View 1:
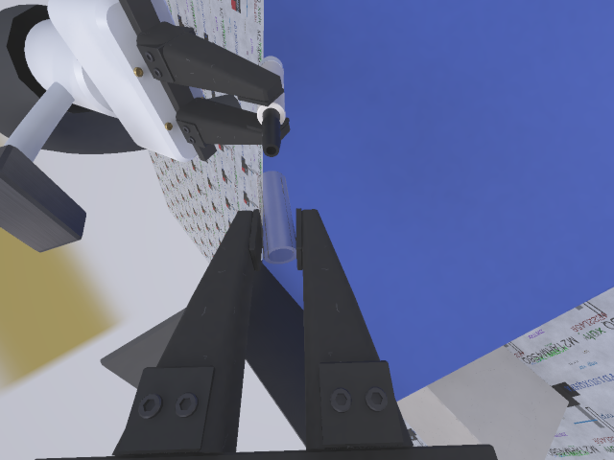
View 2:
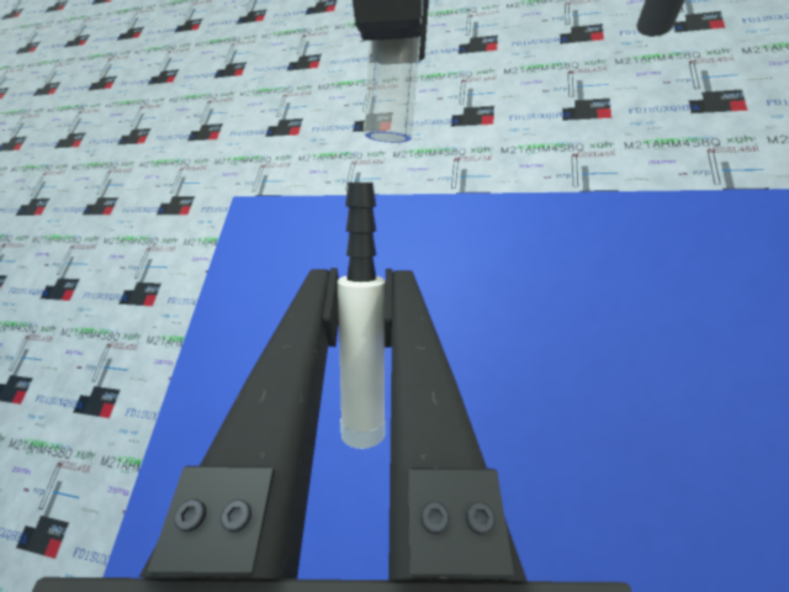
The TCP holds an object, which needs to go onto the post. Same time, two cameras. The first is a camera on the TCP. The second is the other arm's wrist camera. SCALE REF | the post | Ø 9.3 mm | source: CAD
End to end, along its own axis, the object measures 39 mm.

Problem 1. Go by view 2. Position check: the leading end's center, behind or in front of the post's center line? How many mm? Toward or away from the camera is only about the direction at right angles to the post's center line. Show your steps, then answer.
View 2: leading end at (388, 137), post at (360, 182)
View 1: leading end at (271, 181), post at (271, 150)
Let g be the gap along the axis, d the offset away from view 2's camera, and s the offset to the right in view 2
s ≈ 7.6 mm
In view 2 it looks 11.7 mm out along the axis: 1.0 g - 0.03 d = 11.7
In view 1 it looks 0.1 mm across the axis (right is positive): 0.96 d + 0.26 s = 0.1
Solving: g = 11.6 mm, d = -2.0 mm
Answer: In front, 2.0 mm
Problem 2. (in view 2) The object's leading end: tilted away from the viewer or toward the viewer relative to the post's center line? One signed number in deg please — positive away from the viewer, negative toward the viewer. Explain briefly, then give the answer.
Leading end at (388, 137)
20 mm back along its center line: (393, 57)
If it were straight, that would be at (388, 54)
The difference has a component of 2.2 px away from the viewer
At about 1.37 px/mm, that's 2.2 / 1.37 = 1.6 mm
Its rear end leans asin(1.6 / 20) = 5° that way, so its leading end points toward the viewer
Answer: -5
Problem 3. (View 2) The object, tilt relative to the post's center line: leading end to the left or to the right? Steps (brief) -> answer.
Leading end at (388, 137)
20 mm back along its center line: (393, 57)
If it were straight, that would be at (388, 54)
The difference has a component of 5.2 px to the right
At about 3.83 px/mm, that's 5.2 / 3.83 = 1.4 mm
Its rear end leans asin(1.4 / 20) = 4° that way, so its leading end points to the left
Answer: Left
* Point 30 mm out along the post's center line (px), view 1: (271, 198)
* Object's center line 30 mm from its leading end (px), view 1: (278, 236)
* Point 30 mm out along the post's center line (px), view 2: (359, 63)
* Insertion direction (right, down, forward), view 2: [-0.01, 0.97, 0.26]
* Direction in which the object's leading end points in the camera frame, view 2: [-0.08, 0.98, 0.18]
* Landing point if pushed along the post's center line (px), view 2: (387, 182)
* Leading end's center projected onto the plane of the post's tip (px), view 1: (271, 164)
